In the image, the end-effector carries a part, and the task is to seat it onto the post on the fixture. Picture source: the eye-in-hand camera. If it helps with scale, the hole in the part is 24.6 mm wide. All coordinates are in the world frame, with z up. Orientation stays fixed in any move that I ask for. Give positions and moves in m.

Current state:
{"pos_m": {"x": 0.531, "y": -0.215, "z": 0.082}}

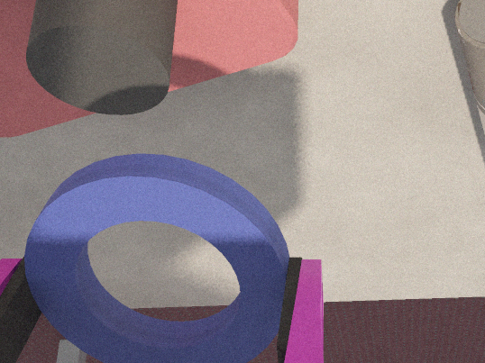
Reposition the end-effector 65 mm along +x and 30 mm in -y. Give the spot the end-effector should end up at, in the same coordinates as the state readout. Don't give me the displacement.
{"x": 0.596, "y": -0.245, "z": 0.082}
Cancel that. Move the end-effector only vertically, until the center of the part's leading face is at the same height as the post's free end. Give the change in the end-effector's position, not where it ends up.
{"x": 0.000, "y": 0.000, "z": -0.037}
